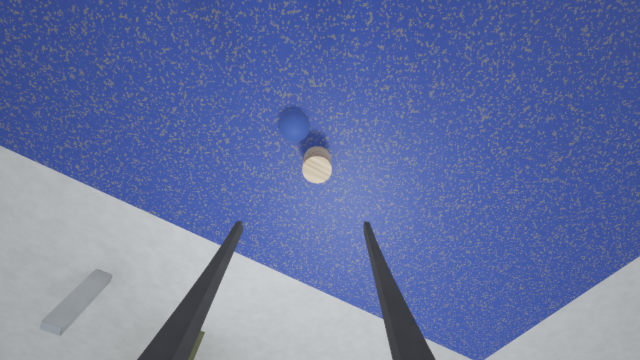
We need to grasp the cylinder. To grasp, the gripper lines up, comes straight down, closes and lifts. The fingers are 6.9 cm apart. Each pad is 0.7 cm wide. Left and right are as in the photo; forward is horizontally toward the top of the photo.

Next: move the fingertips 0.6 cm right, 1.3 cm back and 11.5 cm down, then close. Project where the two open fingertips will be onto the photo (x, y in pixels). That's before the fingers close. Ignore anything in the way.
[281, 167] and [351, 167]

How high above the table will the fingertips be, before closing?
1.2 cm

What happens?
It's held firmly, and lifts cleanly.
